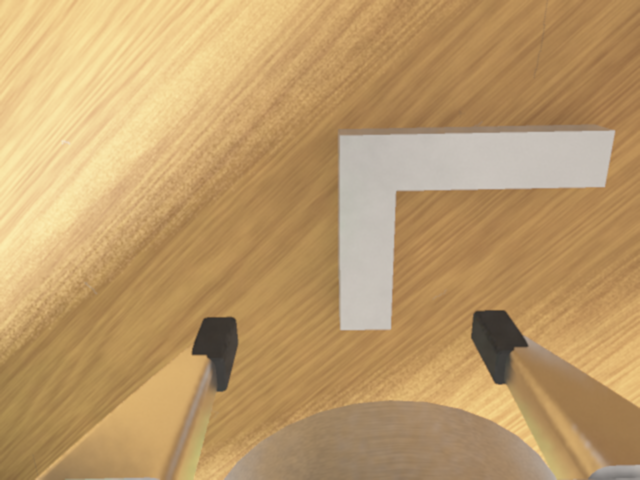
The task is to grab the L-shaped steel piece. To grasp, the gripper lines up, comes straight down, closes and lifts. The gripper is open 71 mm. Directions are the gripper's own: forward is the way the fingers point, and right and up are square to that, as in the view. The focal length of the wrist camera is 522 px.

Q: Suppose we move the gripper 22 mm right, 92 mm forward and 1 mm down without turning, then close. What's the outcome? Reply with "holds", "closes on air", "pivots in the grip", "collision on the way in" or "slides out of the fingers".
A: holds
